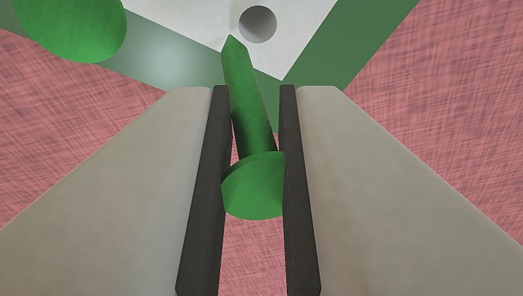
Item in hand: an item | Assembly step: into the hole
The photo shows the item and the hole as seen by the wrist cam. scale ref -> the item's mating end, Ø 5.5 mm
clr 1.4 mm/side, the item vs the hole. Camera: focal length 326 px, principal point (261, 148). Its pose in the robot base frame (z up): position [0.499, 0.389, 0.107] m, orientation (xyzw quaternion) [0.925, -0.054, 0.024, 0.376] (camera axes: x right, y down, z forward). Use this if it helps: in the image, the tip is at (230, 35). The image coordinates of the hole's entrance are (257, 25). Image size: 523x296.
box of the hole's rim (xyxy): [238, 5, 277, 43]
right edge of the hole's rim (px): (277, 23)
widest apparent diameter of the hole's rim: 39 px
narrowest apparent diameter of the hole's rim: 38 px
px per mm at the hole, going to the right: 4.7
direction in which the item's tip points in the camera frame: [-0.18, -0.70, 0.70]
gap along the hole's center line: 0.0014 m
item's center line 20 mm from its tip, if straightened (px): (231, 89)
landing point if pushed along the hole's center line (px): (229, 33)
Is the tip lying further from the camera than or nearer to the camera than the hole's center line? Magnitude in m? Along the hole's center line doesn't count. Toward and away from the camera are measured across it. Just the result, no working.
0.0011 m further
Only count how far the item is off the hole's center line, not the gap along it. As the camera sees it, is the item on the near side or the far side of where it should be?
the far side
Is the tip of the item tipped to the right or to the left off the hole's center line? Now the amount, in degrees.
5 degrees left
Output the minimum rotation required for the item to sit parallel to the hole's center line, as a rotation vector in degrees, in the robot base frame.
[-1, -5, 0]
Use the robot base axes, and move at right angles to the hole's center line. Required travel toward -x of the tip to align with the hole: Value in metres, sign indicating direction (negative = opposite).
-0.0061
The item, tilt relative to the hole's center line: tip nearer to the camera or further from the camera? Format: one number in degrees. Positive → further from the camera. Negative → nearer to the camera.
-1
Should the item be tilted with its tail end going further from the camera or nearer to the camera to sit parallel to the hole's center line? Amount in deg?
1 degree nearer
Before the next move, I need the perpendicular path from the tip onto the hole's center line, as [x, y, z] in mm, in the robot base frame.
[6.1, 1.0, 0.0]
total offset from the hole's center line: 0.0062 m
